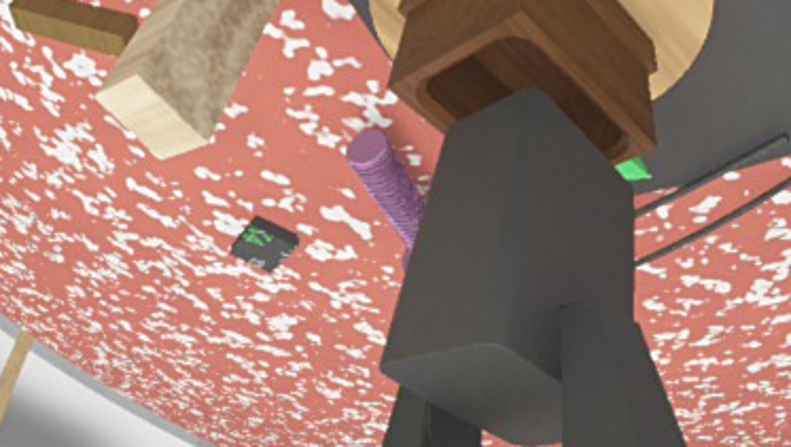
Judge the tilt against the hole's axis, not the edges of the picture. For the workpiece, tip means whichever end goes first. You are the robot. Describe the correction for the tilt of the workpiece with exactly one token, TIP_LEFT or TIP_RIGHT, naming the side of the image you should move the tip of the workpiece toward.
TIP_LEFT

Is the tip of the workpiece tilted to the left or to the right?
The tip is tilted to the right.

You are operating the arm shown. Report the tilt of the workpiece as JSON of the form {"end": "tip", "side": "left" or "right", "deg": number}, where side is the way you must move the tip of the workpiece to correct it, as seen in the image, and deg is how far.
{"end": "tip", "side": "left", "deg": 4}

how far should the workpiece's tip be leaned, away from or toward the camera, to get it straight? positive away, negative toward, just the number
-5°

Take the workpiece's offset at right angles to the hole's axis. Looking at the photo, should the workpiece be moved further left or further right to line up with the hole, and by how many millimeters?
Further left, 4.0 mm

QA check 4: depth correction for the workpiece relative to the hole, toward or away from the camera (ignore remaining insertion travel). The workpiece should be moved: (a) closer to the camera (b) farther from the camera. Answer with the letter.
a

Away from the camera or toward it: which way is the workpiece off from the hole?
away

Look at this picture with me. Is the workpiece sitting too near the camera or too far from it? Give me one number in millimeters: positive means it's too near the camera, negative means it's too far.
-4.4 mm
